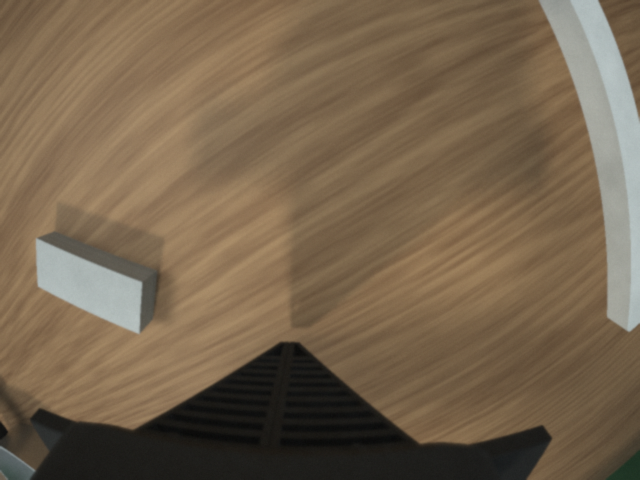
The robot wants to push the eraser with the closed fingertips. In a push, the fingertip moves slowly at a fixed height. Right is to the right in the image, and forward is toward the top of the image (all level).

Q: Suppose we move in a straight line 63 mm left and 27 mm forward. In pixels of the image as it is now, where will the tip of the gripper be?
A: (129, 279)

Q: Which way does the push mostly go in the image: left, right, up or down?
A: left

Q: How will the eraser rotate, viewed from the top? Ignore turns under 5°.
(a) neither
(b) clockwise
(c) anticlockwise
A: c

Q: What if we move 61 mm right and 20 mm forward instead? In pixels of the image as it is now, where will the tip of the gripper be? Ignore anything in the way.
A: (450, 297)

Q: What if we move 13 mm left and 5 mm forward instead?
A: (255, 335)
